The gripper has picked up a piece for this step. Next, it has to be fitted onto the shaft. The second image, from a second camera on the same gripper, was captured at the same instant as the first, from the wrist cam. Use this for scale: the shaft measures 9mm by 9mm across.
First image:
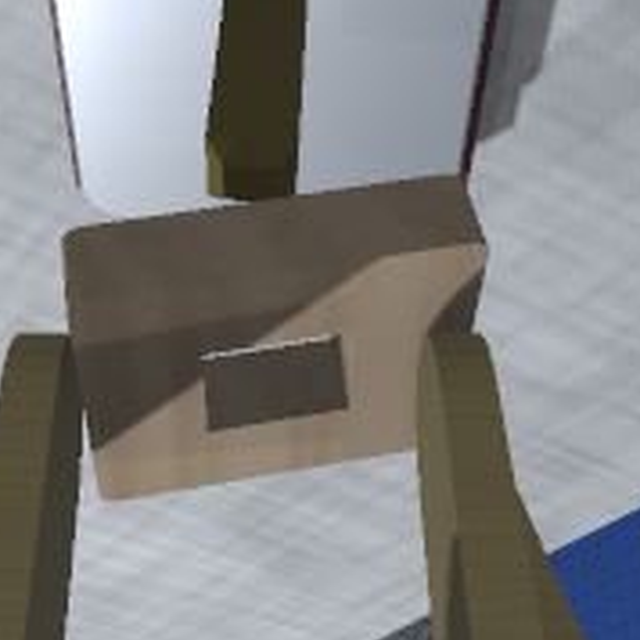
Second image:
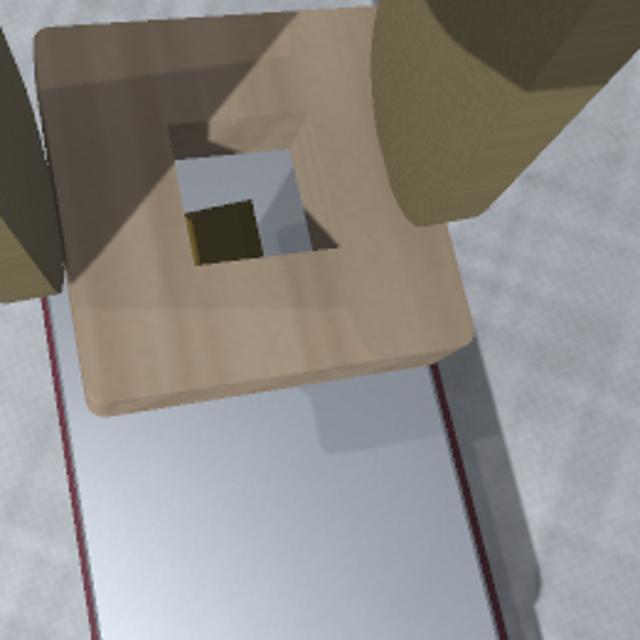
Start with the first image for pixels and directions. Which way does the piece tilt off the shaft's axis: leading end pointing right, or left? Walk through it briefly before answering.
Leading end at [264, 311]
10 mm back along its center line: [285, 410]
If it were straight, that would be at [257, 410]
The difference has a component of 28.3 px right
At about 11.54 px/mm, that's 28.3 / 11.54 = 2.5 mm
Its tail end leans asin(2.5 / 10) = 14° that way, so its leading end points left
So: Left
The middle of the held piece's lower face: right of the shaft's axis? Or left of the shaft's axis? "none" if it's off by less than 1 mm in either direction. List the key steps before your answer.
Leading end at [264, 311], shaft at [250, 184]
Gap along the axis ≈ 12.2 mm
Pushed straight on, it lands at [272, 205]
Its miss has a component of 24.3 px right
Scale that way ≈ 10.11 px/mm
Offset = 24.3 / 10.11 = 2.4 mm
So: Right
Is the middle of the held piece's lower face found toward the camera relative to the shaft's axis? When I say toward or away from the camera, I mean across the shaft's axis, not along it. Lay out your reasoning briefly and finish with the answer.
The first image: leading end at [264, 311], shaft at [250, 184]
The second image: leading end at [238, 218], shaft at [219, 237]
Let g be the gap along the axis, d the offset away from the first image's camera, and s the offset to the right in the first image
s ≈ 2.4 mm
In the first image it looks 11.3 mm out along the axis: 0.78 g + 0.62 d - 0.01 s = 11.3
In the second image it looks 1.4 mm out along the axis: 0.35 g - 0.94 d - 0.06 s = 1.4
Solving: g = 12.2 mm, d = 2.9 mm
So: No
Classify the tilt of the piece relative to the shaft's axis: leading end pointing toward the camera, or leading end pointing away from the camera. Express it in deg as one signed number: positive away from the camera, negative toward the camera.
0
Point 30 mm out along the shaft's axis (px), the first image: [222, 479]
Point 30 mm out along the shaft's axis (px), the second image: [189, 105]
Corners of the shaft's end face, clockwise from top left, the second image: [192, 221], [237, 211], [246, 254], [200, 264]
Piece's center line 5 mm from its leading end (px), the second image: [248, 197]
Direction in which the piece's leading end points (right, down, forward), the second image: [-0.17, 0.25, 0.95]
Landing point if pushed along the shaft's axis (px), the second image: [244, 258]
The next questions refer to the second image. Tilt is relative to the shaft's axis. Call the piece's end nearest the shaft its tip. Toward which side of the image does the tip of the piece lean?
Left
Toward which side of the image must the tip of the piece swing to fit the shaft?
Right
